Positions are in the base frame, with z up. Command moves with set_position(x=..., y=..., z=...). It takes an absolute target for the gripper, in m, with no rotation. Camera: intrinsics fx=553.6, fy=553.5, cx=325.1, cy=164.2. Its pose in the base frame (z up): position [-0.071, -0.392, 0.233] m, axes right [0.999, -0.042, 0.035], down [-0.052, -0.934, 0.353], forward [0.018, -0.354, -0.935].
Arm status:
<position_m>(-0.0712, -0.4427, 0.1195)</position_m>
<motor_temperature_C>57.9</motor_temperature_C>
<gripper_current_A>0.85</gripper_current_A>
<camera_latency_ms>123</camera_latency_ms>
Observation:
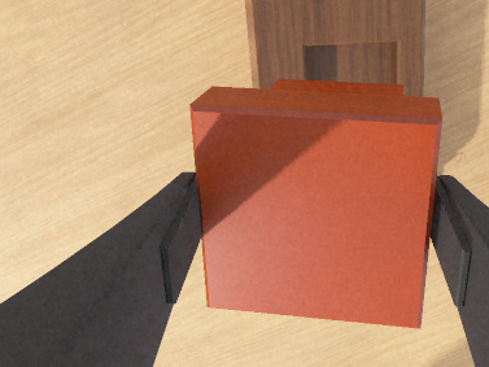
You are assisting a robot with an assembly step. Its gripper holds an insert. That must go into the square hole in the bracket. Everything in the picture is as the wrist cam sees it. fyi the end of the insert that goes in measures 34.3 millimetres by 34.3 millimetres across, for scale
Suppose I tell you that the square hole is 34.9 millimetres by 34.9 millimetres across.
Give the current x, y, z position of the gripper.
(-0.0712, -0.4427, 0.1195)
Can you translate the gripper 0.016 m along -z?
set_position(x=-0.0712, y=-0.4427, z=0.1035)
